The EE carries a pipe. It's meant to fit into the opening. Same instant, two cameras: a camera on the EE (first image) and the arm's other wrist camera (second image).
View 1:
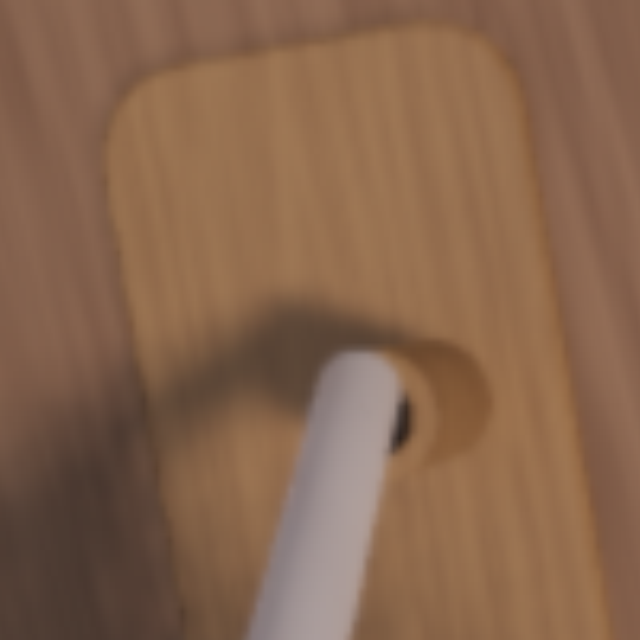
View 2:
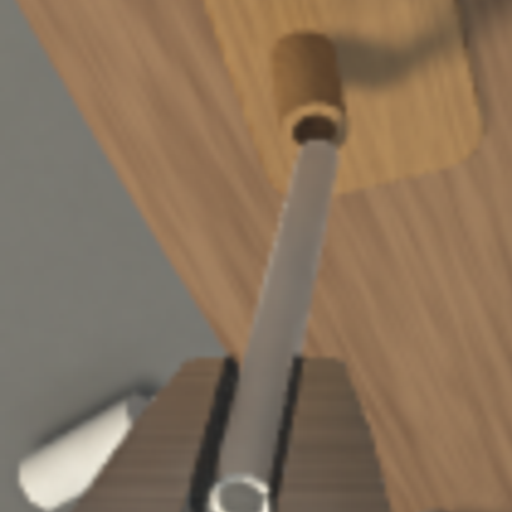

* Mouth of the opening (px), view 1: (372, 417)
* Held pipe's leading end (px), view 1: (359, 388)
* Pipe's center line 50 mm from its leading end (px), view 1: (304, 614)
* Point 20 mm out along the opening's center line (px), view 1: (315, 432)
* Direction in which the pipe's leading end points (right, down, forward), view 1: [-0.02, -0.43, 0.90]
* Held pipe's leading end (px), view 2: (318, 158)
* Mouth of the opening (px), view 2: (314, 131)
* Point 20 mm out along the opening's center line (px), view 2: (325, 201)
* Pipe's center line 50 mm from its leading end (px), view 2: (290, 279)
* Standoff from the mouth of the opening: 4.4 mm
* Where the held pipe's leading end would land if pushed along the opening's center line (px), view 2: (315, 143)
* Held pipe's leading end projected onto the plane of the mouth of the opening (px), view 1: (371, 385)
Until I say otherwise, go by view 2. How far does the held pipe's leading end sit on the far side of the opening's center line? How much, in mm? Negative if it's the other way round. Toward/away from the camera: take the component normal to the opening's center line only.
+3.2
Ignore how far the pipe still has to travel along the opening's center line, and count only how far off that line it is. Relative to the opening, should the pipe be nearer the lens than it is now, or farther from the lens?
Nearer
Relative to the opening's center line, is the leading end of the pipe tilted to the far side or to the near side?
Far side
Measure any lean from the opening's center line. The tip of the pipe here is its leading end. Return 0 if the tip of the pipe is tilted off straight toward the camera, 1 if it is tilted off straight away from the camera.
1
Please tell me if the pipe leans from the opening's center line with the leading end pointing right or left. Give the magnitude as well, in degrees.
Right, 9°
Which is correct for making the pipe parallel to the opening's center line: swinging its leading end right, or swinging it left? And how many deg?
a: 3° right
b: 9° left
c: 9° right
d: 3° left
b
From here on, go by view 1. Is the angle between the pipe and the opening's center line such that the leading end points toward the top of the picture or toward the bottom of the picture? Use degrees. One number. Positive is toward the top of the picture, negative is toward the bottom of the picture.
+21
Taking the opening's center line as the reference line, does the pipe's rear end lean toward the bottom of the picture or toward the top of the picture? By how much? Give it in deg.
Down, 21°
